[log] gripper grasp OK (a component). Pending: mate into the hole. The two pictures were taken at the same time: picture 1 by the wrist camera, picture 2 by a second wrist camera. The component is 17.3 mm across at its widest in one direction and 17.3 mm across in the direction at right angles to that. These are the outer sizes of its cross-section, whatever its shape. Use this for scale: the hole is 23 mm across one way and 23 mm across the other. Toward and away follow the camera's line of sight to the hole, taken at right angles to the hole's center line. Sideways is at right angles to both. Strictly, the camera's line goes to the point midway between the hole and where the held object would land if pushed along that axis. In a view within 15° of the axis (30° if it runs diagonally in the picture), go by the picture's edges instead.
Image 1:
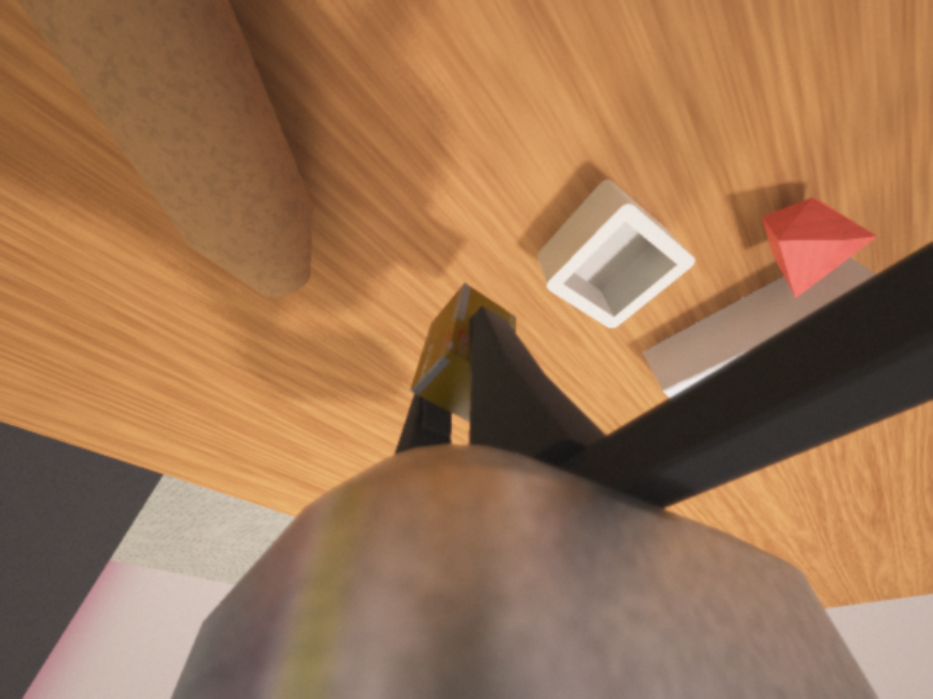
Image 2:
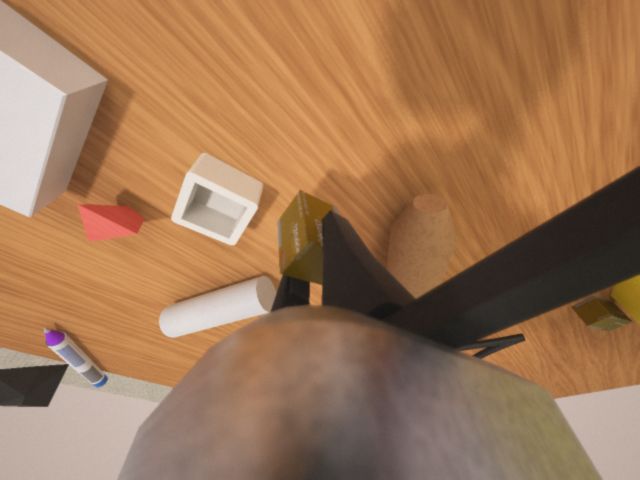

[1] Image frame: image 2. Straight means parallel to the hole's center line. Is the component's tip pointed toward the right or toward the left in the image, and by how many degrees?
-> Toward the left, 8°
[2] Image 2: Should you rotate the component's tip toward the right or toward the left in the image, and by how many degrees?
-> Toward the right, 8°
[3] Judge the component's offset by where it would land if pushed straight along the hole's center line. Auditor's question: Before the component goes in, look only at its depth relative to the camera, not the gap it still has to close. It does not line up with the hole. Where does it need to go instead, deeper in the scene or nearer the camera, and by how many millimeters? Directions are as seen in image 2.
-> Deeper in the scene, 23 mm
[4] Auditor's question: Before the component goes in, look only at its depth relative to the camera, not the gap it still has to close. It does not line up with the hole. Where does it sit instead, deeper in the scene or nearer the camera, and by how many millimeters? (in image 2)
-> Nearer the camera, 23 mm
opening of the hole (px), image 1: (619,274)
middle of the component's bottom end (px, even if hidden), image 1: (472,319)
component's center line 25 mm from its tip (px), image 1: (461,383)
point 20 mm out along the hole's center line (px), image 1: (644,317)
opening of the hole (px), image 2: (213,213)
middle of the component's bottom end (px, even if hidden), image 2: (306,213)
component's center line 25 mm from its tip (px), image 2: (314,261)
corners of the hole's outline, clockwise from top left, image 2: (194,182), (247,207), (229,238), (180,218)
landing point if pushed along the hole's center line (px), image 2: (307,198)
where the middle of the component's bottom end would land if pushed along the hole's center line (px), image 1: (471,297)
